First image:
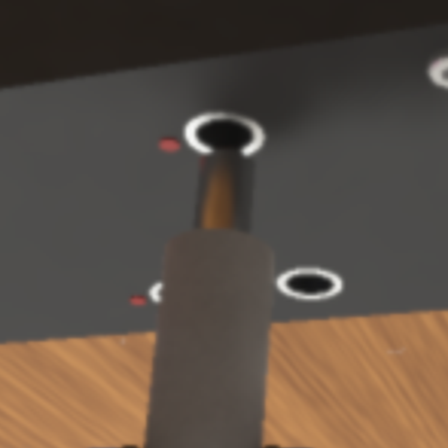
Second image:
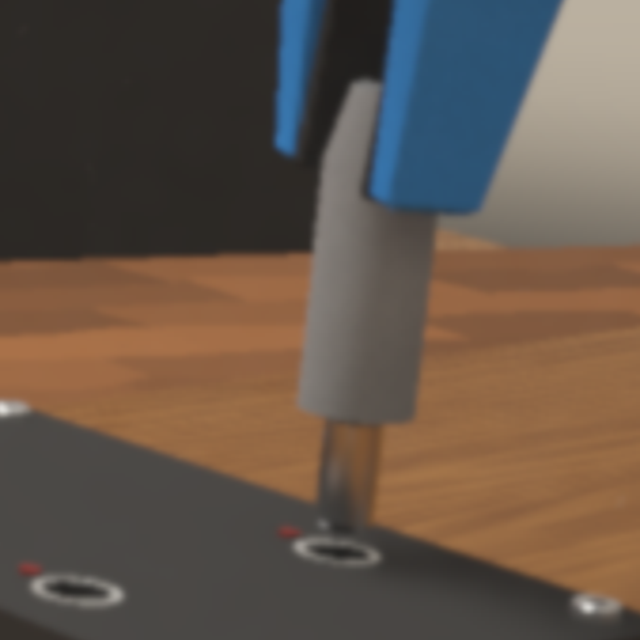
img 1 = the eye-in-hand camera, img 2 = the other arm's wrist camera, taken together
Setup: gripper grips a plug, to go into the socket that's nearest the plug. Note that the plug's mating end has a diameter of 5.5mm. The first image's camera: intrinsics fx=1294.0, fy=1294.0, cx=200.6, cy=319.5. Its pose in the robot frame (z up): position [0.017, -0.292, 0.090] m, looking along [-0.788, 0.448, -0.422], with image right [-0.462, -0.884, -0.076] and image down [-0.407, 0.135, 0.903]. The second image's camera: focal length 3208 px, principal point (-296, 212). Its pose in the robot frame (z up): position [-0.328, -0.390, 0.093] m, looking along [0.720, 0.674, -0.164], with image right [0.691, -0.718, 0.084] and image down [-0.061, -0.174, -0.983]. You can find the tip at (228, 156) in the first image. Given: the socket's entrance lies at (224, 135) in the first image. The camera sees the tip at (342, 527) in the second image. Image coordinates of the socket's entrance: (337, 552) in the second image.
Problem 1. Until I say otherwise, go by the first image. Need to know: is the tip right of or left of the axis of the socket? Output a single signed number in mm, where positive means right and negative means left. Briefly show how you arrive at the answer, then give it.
Tip at (228, 156), socket at (224, 135)
Gap along the axis ≈ 2.5 mm
Pushed straight in, it lands at (229, 135)
Its miss has a component of 5.4 px right
Scale that way ≈ 10.03 px/mm
Offset = 5.4 / 10.03 = 0.5 mm
Final answer: +0.5
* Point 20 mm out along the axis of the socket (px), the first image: (209, 316)
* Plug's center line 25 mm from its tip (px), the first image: (207, 391)
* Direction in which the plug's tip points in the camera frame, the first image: [0.08, -0.91, 0.42]
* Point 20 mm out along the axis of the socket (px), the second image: (362, 339)
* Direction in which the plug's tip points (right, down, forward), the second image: [-0.08, 0.98, 0.16]
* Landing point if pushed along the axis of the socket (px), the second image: (339, 553)
